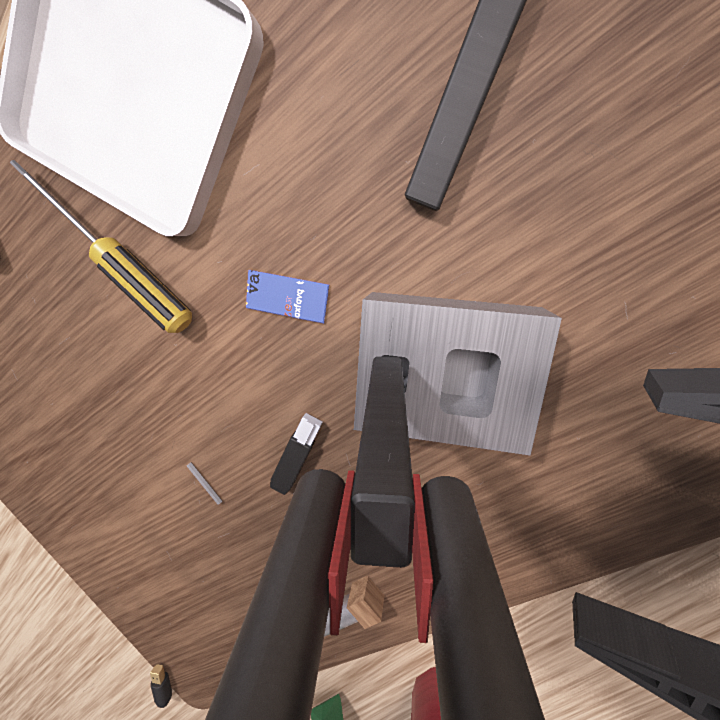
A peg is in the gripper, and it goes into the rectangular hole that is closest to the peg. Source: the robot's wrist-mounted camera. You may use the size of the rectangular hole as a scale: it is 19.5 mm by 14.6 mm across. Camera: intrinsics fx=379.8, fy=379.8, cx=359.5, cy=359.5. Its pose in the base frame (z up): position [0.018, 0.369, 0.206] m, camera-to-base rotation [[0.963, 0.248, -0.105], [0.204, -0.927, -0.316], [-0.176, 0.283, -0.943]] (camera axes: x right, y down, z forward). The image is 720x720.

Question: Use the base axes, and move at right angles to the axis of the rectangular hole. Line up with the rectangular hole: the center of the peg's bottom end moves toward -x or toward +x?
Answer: +x

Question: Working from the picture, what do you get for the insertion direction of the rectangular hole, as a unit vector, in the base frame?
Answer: [0.00, 0.00, -1.00]

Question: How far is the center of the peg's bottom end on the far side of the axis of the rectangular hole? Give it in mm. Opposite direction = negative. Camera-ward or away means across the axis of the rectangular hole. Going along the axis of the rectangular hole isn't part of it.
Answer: -3

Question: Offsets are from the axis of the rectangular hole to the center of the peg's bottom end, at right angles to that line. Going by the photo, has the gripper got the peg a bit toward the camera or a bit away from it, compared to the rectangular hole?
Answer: A bit toward the camera, 3 mm.

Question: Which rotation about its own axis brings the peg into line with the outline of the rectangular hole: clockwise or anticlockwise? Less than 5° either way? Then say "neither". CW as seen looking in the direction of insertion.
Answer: neither

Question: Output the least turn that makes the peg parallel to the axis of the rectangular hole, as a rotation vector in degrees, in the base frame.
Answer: [1, -6, 0]

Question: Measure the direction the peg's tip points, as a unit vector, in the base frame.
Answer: [-0.10, -0.02, -1.00]

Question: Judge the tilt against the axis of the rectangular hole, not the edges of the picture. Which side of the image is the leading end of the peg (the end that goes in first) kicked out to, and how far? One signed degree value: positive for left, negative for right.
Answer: 5°

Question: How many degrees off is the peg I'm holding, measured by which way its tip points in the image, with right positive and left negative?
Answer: -5°
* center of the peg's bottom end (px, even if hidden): [386, 374]
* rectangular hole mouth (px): [392, 375]
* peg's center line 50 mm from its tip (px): [385, 424]
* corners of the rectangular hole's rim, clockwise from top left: [379, 354], [410, 357], [405, 395], [376, 391]
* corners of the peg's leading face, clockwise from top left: [375, 357], [399, 358], [398, 391], [374, 390]
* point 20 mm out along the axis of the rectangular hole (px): [388, 389]
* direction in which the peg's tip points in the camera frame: [0.08, -0.29, 0.95]
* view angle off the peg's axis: 19°
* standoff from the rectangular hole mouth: 12 mm
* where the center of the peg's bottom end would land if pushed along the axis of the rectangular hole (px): [389, 367]
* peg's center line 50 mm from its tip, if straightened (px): [370, 423]
